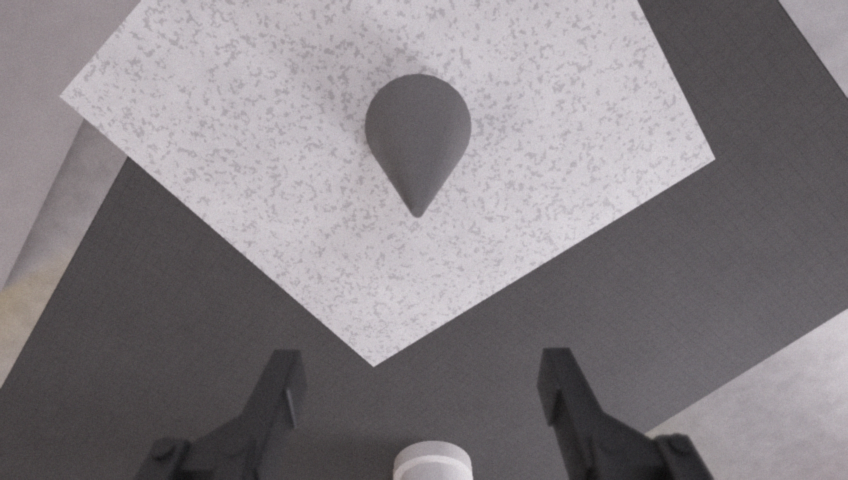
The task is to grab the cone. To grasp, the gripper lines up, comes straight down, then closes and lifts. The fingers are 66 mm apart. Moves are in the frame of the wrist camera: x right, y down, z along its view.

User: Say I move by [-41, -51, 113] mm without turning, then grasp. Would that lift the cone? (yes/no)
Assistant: no

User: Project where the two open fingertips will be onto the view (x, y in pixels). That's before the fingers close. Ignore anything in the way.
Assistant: [282, 211] and [407, 210]
